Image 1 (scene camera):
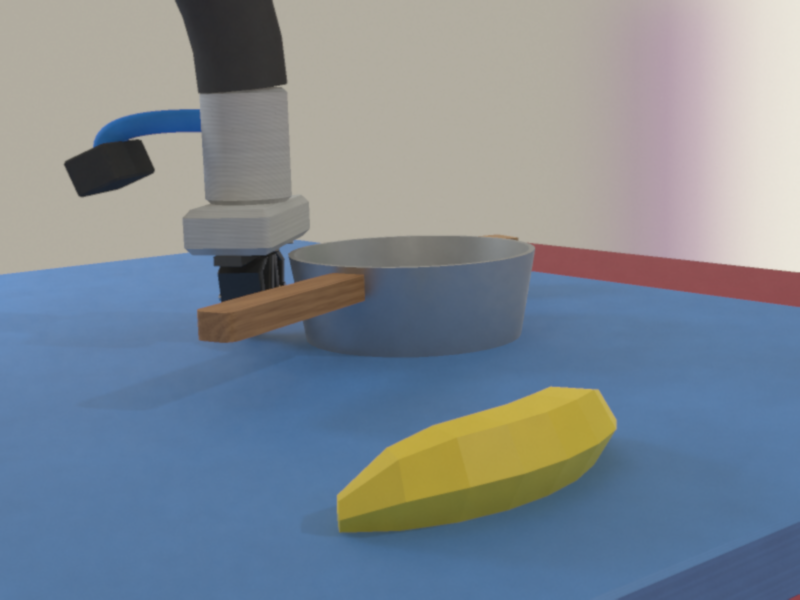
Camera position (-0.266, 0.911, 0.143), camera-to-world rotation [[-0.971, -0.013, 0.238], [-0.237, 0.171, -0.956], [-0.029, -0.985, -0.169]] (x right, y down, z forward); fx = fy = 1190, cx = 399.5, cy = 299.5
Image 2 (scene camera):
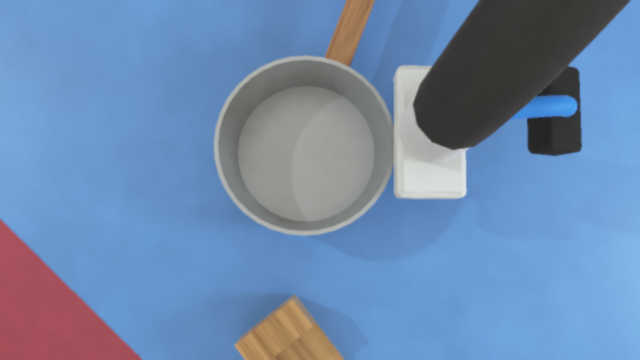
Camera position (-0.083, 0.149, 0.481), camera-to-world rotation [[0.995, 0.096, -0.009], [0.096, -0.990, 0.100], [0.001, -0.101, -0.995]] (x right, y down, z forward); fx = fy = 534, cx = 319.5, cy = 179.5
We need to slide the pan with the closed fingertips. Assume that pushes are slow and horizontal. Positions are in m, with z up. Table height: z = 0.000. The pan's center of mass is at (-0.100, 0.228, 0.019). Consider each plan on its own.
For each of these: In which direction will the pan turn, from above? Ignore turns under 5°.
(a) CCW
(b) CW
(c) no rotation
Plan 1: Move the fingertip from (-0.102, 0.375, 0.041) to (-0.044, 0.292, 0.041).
b
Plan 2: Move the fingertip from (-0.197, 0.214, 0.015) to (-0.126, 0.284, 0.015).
b
